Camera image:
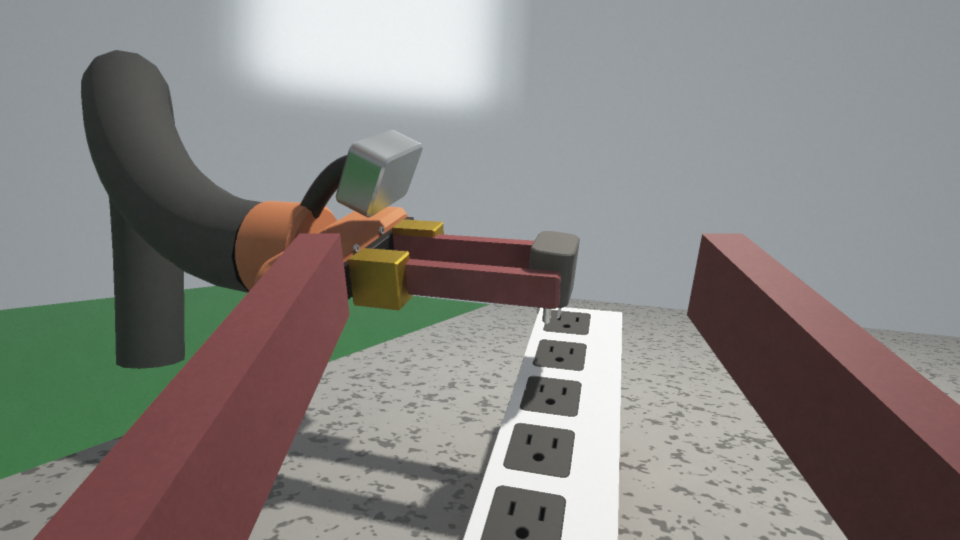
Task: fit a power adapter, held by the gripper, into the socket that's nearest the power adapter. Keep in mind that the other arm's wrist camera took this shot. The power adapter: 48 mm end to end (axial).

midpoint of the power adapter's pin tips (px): (547, 317)
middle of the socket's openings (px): (560, 354)
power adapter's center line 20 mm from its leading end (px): (550, 286)
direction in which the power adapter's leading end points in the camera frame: [-0.05, 0.92, 0.39]
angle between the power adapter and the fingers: 95°
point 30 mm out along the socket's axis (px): (562, 311)
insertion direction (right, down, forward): [0.03, 0.92, 0.39]
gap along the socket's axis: 29.7 mm
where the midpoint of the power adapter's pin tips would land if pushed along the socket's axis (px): (546, 360)
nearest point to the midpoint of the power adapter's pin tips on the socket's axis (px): (561, 312)
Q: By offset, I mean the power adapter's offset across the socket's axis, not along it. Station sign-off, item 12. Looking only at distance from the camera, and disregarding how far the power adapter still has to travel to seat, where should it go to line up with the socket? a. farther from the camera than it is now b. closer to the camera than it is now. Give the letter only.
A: a
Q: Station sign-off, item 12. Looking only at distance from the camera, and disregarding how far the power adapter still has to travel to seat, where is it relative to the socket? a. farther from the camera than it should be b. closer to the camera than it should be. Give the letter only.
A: b
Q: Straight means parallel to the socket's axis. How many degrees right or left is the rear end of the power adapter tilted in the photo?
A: 5° right.
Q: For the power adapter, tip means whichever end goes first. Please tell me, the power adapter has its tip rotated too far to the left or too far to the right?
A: Too far to the left.
